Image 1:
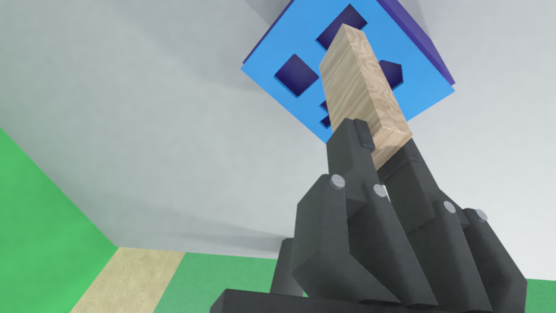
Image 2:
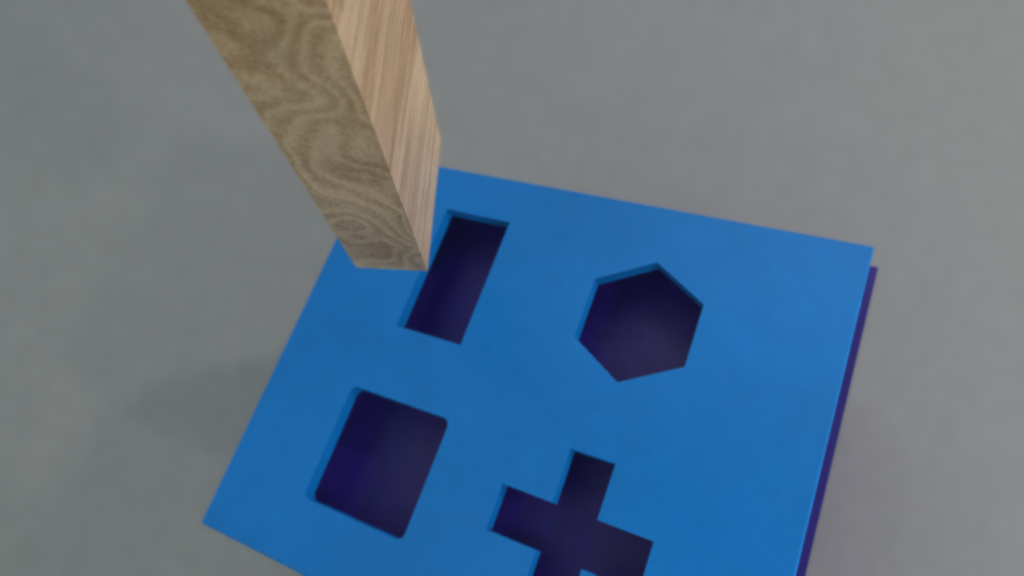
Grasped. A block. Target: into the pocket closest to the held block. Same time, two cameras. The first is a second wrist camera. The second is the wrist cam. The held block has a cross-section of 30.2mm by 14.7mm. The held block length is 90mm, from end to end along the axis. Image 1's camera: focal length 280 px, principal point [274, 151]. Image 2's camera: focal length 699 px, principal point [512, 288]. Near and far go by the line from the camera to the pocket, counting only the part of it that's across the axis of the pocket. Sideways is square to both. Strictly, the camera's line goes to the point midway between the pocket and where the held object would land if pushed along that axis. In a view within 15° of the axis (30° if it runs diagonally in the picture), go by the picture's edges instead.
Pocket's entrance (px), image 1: [340, 32]
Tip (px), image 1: [340, 49]
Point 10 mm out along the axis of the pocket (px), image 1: [339, 36]
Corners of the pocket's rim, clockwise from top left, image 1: [349, 3], [368, 23], [332, 57], [314, 40]
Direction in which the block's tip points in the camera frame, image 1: [0.00, -0.74, 0.67]
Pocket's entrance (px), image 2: [453, 273]
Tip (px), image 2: [400, 203]
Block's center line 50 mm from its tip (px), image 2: [341, 50]
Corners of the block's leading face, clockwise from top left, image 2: [374, 140], [441, 143], [427, 271], [356, 267]
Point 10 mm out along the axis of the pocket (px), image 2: [438, 257]
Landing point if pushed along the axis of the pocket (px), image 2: [461, 271]
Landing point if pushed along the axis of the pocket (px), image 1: [343, 32]
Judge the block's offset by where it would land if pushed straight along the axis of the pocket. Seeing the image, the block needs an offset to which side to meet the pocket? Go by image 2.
The left
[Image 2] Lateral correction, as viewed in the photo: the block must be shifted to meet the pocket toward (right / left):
Left
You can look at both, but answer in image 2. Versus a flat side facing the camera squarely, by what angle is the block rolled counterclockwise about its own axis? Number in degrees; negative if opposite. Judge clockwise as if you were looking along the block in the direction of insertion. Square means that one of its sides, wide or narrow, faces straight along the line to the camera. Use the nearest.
-25.1
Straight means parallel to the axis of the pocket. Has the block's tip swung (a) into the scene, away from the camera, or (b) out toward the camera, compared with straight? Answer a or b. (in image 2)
a
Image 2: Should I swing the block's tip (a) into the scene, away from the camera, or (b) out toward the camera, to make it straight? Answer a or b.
b
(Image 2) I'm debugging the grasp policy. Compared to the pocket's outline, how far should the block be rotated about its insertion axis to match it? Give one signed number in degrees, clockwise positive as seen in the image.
17.5°
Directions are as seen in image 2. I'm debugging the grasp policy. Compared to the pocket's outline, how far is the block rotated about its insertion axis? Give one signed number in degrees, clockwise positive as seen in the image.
-17.5°
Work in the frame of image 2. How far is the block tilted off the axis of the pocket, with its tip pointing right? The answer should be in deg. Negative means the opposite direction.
-9.8
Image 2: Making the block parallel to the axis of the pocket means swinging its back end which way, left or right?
Left
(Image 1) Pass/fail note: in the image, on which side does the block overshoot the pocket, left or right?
Right
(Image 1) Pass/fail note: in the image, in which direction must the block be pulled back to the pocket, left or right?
Left
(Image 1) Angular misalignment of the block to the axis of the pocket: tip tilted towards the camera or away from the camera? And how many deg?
Towards, 8.1°
